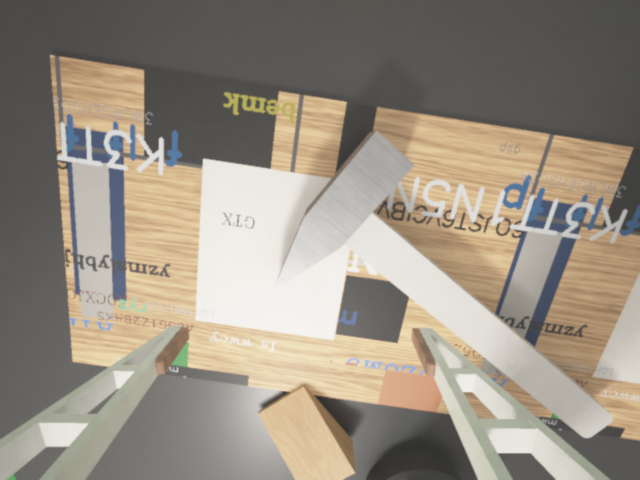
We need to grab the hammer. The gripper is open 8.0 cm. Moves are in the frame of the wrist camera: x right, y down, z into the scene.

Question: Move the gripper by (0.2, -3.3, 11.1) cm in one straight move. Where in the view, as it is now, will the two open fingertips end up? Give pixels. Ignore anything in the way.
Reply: (255, 241) and (370, 241)

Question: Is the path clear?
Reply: No.

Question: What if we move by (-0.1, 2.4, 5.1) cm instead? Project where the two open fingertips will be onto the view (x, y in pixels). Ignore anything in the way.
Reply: (226, 351) and (381, 353)

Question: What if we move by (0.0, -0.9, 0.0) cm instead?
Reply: (189, 307) and (411, 308)
